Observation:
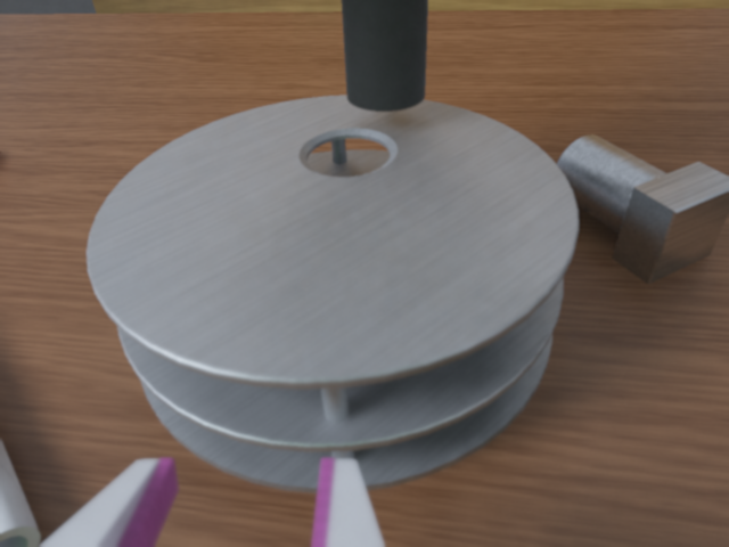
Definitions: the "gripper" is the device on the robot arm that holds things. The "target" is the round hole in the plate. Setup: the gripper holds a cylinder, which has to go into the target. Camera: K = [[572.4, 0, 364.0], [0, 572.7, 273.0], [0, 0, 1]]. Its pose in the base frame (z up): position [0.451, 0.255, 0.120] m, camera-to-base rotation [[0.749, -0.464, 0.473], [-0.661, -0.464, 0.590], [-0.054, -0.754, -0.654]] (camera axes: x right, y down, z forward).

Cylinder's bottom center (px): x=385, y=95
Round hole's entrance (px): x=348, y=151
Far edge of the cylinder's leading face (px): x=384, y=80
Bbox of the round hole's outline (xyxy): [306, 131, 390, 173]
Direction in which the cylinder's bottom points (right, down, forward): [0.04, 0.77, 0.64]
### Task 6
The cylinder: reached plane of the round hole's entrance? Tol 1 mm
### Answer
No
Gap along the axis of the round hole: 8 mm
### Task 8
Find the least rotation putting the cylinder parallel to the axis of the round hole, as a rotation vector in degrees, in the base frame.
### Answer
[0, -2, 0]
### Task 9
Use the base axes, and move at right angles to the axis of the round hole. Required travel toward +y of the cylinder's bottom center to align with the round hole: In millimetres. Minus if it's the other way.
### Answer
-6
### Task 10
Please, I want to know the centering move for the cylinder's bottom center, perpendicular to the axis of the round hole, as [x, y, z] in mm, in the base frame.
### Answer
[-20.4, -5.7, 0.0]
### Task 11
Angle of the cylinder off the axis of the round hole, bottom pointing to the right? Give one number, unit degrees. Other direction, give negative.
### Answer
-1
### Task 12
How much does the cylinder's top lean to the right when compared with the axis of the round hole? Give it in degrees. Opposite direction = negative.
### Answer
1
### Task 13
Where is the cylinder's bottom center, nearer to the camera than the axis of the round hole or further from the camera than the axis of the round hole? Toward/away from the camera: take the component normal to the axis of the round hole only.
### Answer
Further
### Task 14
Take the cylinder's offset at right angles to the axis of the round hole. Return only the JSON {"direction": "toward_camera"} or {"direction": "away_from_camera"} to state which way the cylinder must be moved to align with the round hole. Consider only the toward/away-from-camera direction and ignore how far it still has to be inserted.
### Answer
{"direction": "toward_camera"}
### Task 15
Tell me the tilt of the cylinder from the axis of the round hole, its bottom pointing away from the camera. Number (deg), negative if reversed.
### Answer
-1
